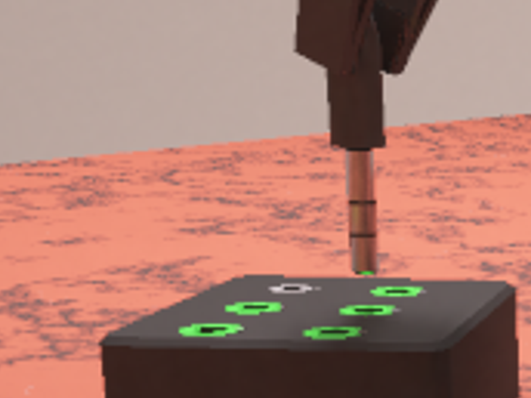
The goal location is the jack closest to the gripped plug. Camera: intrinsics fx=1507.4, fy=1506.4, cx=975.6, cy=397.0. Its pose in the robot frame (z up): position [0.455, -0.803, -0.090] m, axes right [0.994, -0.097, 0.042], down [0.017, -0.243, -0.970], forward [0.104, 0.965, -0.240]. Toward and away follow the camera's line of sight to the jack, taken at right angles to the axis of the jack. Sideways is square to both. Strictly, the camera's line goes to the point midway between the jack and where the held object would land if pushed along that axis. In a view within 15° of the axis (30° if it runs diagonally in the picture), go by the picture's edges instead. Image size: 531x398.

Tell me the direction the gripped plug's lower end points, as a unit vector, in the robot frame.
[0.00, 0.00, -1.00]
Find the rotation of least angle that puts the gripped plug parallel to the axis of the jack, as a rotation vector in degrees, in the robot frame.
[0, 0, 0]
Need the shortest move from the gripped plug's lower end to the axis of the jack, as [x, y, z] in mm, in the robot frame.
[0.1, 0.1, 0.0]
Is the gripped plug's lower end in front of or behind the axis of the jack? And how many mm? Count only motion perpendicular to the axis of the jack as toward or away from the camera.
Hard to tell from this view: somewhere between 4.0 mm in front and 12.0 mm behind. I'd look again from closer, or from another side.
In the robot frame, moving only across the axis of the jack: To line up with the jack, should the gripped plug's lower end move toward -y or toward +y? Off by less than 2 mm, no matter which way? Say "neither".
neither
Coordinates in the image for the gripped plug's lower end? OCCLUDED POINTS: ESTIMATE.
(365, 273)
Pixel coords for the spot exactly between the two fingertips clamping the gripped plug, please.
(349, 63)
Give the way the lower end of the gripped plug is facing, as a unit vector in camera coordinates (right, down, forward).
[-0.04, 0.97, 0.24]
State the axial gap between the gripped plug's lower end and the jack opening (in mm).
9.0 mm
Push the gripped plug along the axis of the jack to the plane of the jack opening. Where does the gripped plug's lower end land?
(367, 310)
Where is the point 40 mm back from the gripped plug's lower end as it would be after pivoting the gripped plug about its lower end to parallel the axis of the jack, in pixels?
(355, 102)
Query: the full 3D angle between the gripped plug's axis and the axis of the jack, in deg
0 deg
